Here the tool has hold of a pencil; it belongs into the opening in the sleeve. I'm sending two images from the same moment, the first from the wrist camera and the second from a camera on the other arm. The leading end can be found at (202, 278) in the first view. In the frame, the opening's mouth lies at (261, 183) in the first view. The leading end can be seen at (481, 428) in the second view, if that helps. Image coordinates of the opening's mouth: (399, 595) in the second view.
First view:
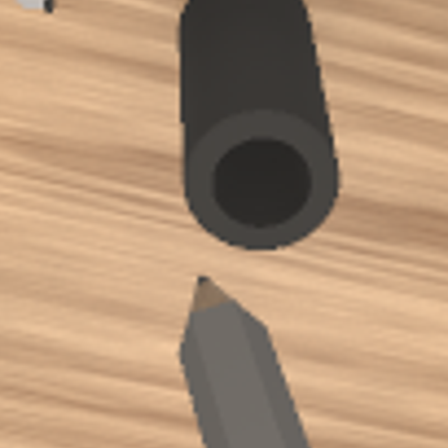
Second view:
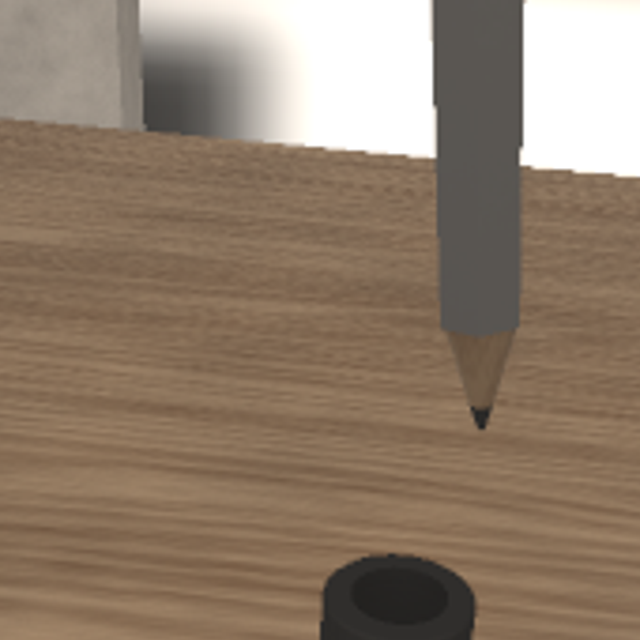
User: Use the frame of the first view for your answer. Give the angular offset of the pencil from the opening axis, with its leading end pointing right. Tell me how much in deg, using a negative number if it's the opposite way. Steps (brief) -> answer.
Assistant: Leading end at (202, 278)
30 mm back along its center line: (248, 421)
If it were straight, that would be at (210, 426)
The difference has a component of 38.0 px right
At about 9.97 px/mm, that's 38.0 / 9.97 = 3.8 mm
Its tail end leans asin(3.8 / 30) = 7° that way, so its leading end points left
Answer: -7
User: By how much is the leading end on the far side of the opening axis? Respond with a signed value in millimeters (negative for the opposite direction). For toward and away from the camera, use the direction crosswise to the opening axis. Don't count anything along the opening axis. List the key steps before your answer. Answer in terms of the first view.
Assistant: The first view: leading end at (202, 278), opening at (261, 183)
The second view: leading end at (481, 428), opening at (399, 595)
Let g be the gap along the axis, d the offset away from the first view's camera, and s the offset to the right in the first view
s ≈ -8.0 mm
In the first view it looks 10.0 mm out along the axis: 0.45 g + 0.89 d + 0.03 s = 10.0
In the second view it looks 20.2 mm out along the axis: 0.82 g + 0.55 d - 0.17 s = 20.2
Solving: g = 23.1 mm, d = -0.2 mm
Answer: -0.2
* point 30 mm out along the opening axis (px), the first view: (276, 305)
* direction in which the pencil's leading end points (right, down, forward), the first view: [-0.24, -0.44, 0.86]
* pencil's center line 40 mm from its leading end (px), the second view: (478, 65)
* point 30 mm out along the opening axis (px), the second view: (420, 376)
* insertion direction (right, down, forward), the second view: [-0.07, 0.87, 0.49]
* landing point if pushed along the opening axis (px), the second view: (460, 591)
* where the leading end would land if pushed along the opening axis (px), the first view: (197, 186)
